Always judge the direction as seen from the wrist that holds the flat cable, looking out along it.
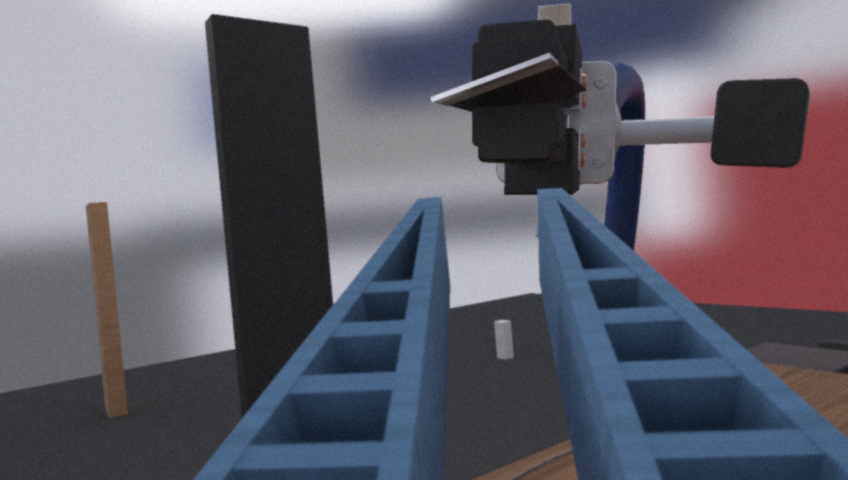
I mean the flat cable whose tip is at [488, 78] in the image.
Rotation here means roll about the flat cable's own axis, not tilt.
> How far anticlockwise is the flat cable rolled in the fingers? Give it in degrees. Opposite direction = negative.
-16
